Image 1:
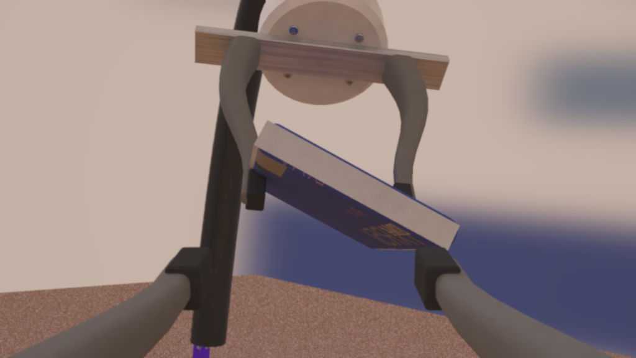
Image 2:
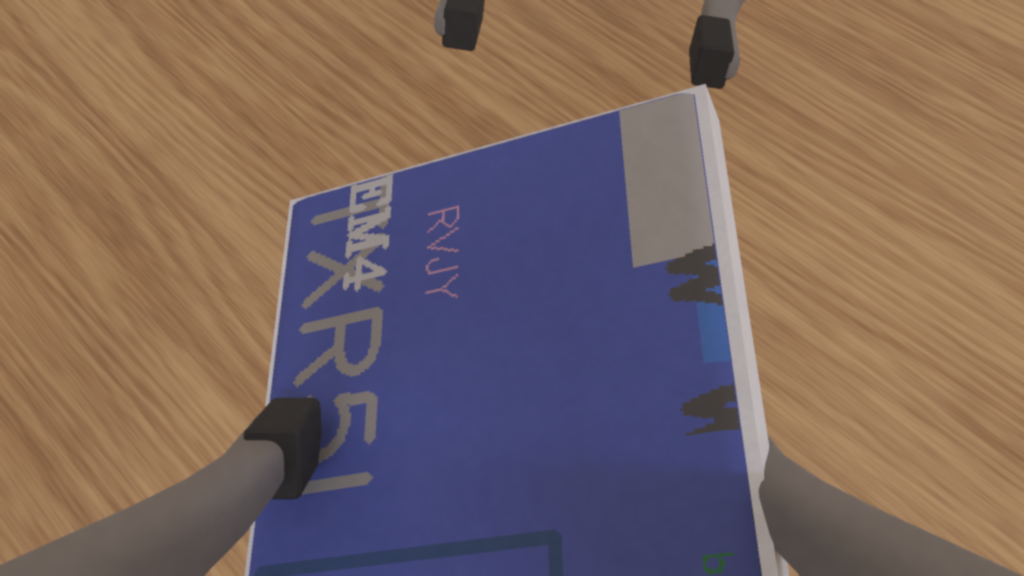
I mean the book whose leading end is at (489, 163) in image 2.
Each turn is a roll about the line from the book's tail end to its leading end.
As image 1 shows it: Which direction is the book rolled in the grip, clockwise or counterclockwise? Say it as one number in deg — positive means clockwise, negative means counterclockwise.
23
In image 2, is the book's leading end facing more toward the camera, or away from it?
away
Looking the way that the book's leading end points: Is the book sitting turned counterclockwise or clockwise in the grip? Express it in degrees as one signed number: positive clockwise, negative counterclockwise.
-23
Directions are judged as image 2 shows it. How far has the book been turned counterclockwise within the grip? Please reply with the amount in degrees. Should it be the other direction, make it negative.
23
